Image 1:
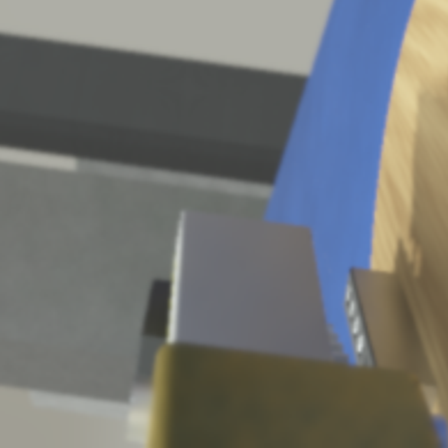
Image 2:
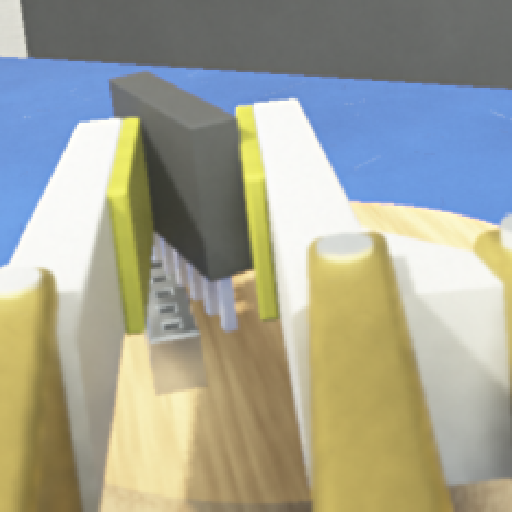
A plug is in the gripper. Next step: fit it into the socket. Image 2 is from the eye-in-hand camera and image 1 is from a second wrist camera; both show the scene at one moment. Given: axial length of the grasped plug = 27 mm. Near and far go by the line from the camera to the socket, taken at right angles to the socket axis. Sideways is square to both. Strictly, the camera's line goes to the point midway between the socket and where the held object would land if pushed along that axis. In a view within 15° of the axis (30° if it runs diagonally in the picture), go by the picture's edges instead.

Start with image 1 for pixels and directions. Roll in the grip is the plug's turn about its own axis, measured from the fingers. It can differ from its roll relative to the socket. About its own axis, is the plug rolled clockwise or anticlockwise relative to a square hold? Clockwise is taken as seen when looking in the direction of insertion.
Anticlockwise

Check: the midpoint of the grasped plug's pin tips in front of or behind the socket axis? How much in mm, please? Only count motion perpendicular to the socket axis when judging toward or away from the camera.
In front, 11.5 mm

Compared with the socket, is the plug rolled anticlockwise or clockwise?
Anticlockwise

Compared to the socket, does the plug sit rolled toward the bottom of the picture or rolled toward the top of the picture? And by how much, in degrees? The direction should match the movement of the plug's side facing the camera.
Up, 14°

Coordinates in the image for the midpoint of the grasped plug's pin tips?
[345, 355]

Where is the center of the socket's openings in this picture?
[358, 338]

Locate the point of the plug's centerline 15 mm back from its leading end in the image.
[232, 339]

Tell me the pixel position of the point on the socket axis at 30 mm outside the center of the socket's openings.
[151, 308]

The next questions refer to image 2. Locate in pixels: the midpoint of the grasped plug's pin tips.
[191, 290]

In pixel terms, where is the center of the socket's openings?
[161, 285]

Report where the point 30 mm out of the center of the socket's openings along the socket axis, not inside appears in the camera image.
[135, 83]

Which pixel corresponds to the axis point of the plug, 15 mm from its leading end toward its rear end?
[177, 183]

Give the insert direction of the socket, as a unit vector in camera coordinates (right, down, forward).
[0.12, 0.98, 0.15]

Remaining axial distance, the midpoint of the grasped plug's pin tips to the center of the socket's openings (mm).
3.6 mm

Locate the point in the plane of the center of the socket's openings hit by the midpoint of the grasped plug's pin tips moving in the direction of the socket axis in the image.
[194, 316]

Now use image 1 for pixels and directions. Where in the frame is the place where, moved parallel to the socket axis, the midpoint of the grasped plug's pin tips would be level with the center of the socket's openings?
[372, 359]
